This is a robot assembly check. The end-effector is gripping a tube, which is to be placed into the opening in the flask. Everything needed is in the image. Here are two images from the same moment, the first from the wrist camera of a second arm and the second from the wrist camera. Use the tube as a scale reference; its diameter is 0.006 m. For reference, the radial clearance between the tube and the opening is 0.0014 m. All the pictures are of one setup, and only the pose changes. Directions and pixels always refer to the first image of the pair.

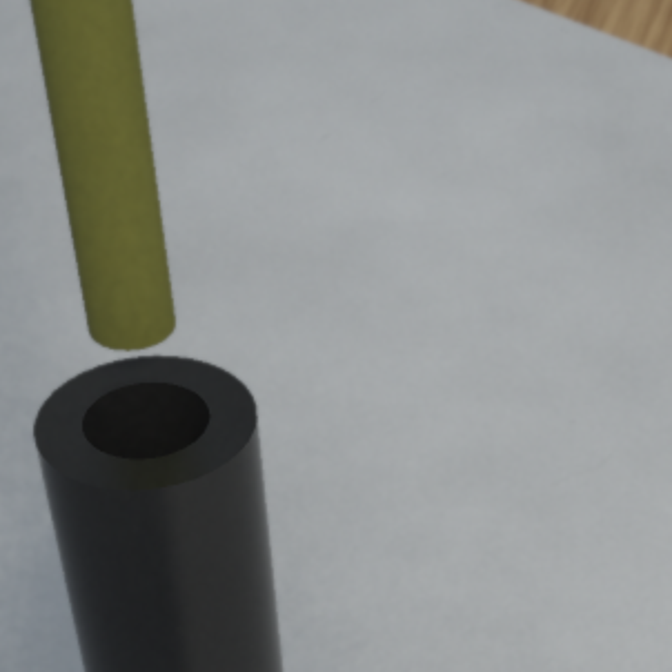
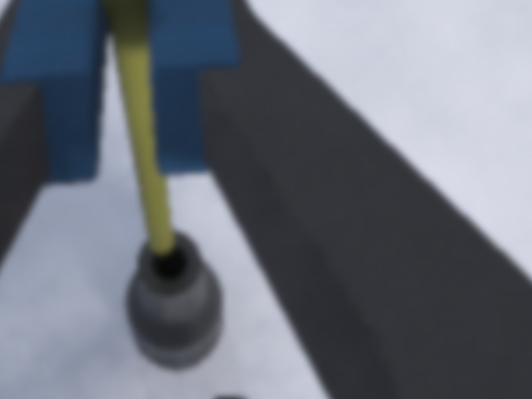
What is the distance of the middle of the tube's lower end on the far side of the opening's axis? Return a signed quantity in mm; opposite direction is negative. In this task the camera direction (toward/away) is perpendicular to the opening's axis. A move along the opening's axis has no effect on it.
4.7
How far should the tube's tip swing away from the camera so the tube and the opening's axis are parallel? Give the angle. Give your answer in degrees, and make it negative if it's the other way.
0
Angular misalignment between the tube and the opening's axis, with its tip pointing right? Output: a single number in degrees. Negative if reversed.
0
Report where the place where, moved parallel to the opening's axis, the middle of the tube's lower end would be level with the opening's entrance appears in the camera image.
[141, 380]
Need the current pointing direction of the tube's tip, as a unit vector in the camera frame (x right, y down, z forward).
[-0.02, 0.72, 0.70]
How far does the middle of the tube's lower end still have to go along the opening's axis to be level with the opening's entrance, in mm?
4.7 mm

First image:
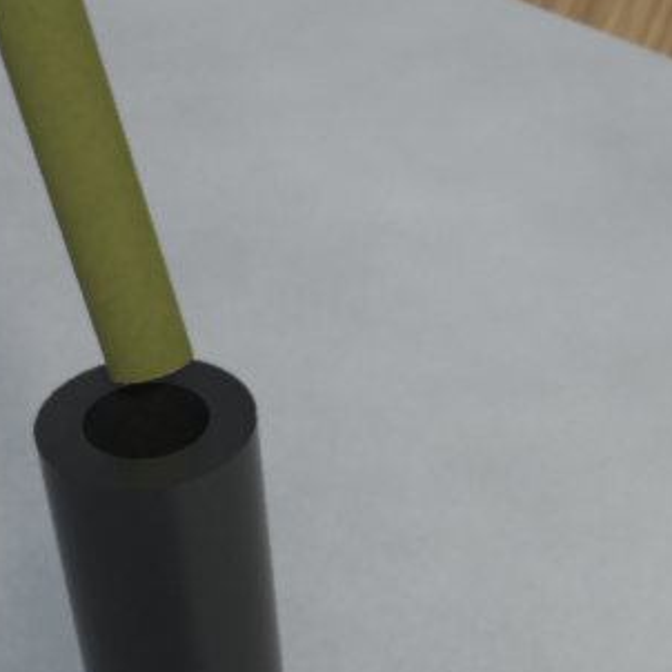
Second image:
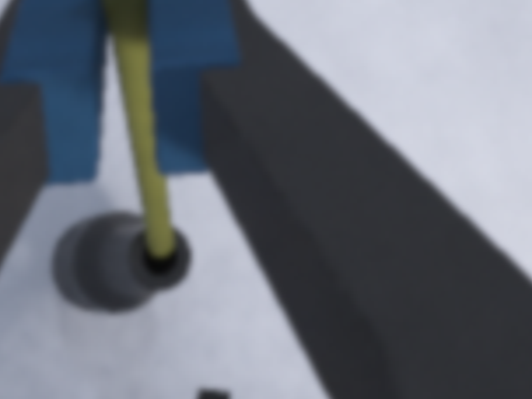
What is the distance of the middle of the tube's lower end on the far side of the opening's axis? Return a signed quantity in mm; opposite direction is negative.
3.2
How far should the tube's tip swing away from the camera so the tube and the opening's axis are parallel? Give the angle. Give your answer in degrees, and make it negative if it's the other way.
17
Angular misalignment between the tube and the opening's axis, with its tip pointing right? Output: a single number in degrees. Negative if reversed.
9
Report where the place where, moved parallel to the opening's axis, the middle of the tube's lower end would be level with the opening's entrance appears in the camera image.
[155, 391]
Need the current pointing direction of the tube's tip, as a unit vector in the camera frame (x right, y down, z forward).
[0.20, 0.85, 0.49]
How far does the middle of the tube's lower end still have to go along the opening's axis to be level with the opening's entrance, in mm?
2.3 mm
